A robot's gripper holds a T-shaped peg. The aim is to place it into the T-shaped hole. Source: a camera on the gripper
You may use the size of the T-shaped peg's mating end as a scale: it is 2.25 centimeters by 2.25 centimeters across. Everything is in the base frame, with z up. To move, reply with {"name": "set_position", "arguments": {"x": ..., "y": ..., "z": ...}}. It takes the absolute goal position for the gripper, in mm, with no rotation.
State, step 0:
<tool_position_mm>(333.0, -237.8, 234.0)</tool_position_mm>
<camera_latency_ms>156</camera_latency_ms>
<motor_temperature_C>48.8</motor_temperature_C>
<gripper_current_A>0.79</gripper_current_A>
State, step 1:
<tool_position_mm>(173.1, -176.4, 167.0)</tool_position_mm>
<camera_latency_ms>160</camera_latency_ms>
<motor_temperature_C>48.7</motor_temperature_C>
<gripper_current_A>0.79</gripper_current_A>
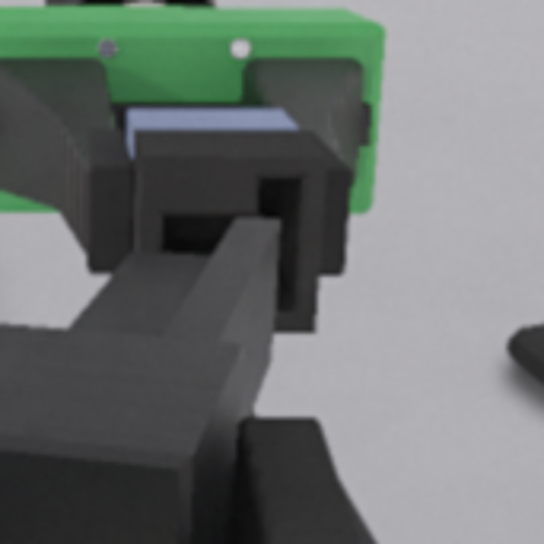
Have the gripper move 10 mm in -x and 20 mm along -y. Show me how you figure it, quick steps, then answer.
Now at (173.1, -176.4, 167.0)
Move by (-10.0, -20.0, 0.0)
x: 173.1 - 10.0 = 163.1
y: -176.4 - 20.0 = -196.4
z: 167.0 + 0.0 = 167.0
Final answer: {"name": "set_position", "arguments": {"x": 163.1, "y": -196.4, "z": 167.0}}
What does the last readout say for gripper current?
0.79 A
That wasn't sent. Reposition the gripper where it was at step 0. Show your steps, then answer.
Now at (173.1, -176.4, 167.0)
Move by (159.9, -61.4, 67.0)
x: 173.1 + 159.9 = 333.0
y: -176.4 - 61.4 = -237.8
z: 167.0 + 67.0 = 234.0
Final answer: {"name": "set_position", "arguments": {"x": 333.0, "y": -237.8, "z": 234.0}}
